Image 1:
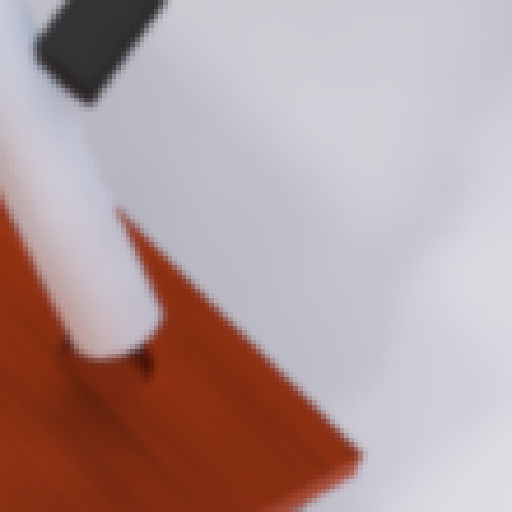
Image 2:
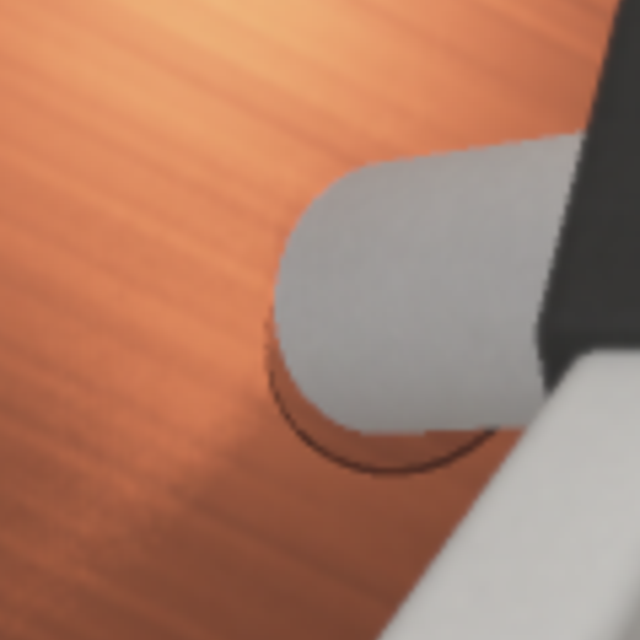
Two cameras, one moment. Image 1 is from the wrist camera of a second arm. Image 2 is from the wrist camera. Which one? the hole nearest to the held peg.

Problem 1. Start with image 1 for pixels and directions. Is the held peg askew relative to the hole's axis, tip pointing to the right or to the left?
Right
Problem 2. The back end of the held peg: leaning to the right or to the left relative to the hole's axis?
Left
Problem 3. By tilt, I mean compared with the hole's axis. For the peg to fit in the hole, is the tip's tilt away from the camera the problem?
No
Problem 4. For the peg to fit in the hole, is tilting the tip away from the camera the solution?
Yes
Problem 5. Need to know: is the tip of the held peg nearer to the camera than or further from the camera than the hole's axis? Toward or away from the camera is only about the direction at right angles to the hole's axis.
Nearer
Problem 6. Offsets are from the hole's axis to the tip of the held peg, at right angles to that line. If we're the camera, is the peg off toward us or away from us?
toward us
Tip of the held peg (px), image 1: (116, 326)
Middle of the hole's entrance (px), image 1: (106, 357)
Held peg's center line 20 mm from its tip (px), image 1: (63, 212)
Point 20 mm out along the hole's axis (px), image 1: (131, 258)
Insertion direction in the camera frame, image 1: [-0.27, 0.59, 0.76]
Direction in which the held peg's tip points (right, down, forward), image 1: [0.26, 0.67, 0.70]
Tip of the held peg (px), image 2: (392, 295)
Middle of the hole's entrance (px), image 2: (404, 335)
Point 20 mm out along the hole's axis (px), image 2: (414, 357)
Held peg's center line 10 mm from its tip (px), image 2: (510, 283)
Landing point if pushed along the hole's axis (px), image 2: (389, 288)
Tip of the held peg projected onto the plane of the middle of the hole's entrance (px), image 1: (105, 370)
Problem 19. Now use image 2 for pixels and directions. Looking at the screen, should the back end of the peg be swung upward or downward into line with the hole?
downward
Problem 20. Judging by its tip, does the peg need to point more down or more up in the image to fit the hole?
up
